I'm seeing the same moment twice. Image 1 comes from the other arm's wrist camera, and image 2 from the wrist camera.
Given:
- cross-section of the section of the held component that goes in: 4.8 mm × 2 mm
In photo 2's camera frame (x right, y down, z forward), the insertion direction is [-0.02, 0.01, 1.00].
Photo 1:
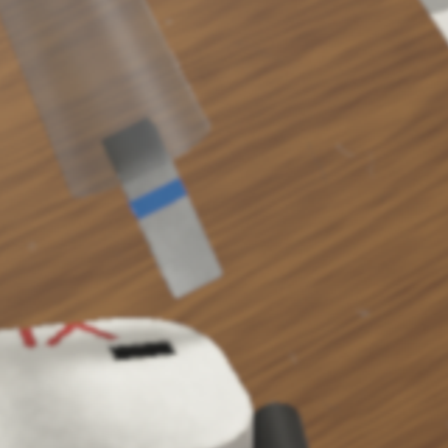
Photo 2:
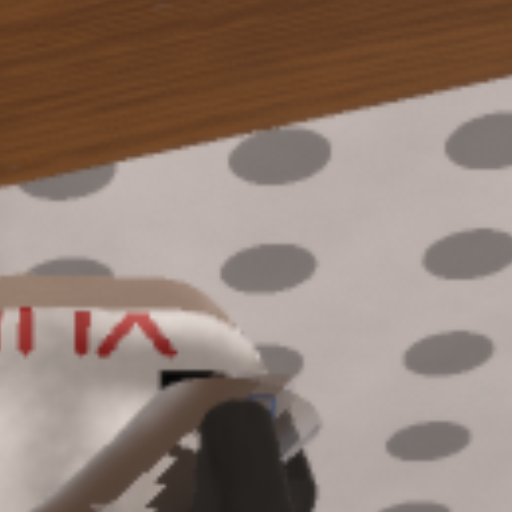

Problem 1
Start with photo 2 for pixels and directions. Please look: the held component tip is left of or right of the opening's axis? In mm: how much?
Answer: 5.5 mm right
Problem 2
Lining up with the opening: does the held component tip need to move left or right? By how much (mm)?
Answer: 5.5 mm left
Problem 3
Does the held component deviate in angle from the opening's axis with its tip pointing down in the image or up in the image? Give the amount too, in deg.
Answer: 1° down
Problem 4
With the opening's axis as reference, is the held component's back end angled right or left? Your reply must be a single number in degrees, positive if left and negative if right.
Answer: 22
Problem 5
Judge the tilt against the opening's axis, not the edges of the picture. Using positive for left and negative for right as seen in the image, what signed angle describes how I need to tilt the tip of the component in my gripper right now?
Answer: 22°
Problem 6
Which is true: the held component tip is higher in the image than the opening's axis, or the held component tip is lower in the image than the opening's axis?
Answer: higher
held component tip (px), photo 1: (196, 282)
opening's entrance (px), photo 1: (142, 350)
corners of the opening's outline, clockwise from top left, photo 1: (109, 346), (167, 340), (175, 354), (116, 360)
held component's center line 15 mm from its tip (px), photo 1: (133, 144)
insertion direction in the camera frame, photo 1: [0.04, 0.96, 0.27]
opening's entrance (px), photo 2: (192, 388)
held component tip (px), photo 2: (267, 385)
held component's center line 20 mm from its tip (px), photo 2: (213, 434)
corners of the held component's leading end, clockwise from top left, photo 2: (239, 371), (296, 375), (296, 399), (239, 395)
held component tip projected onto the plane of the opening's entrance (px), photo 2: (256, 371)
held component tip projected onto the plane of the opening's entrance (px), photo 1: (196, 336)
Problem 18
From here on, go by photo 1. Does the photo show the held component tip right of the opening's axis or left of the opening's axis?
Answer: right
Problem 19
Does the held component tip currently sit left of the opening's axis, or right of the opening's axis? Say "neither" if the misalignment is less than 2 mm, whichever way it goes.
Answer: right
